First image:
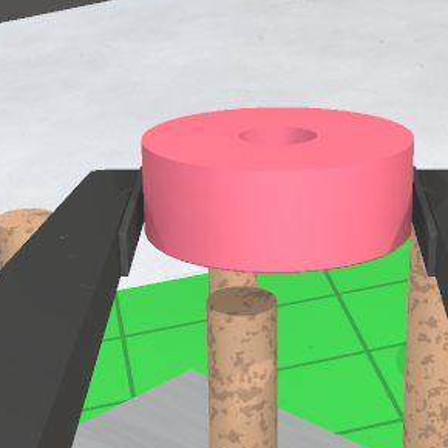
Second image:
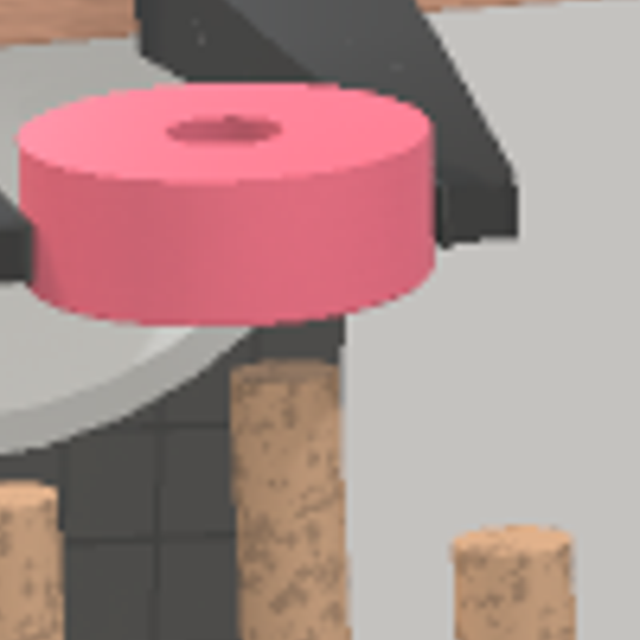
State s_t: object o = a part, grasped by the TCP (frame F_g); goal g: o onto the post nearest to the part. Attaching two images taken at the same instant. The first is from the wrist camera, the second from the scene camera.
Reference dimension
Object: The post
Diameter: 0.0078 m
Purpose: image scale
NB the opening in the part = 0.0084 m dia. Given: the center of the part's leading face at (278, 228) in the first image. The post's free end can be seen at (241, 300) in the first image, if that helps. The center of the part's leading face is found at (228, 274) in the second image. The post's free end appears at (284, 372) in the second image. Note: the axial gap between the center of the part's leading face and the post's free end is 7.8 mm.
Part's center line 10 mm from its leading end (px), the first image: (277, 139)
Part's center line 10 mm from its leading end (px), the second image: (224, 136)
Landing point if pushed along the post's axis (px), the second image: (233, 382)
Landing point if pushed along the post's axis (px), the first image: (278, 294)
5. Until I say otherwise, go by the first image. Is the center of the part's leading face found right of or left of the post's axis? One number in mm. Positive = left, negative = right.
-4.0
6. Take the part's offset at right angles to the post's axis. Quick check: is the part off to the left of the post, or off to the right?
It's off to the right.
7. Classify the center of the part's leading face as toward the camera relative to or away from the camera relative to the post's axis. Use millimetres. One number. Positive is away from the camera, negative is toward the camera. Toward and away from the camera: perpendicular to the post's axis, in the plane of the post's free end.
1.7
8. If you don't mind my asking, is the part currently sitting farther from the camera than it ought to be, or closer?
farther
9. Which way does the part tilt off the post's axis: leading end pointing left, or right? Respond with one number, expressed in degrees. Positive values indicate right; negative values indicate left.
0
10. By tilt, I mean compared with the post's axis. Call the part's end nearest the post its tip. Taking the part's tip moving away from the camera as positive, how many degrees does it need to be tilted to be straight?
3°
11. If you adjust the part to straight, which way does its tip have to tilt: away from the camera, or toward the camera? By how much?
Away from the camera, 3 degrees
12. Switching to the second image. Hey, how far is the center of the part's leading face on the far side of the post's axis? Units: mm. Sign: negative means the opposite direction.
-2.5
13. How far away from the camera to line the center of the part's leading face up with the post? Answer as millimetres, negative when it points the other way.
2.5
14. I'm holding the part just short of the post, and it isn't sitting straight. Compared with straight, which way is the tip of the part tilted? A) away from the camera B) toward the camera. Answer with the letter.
A
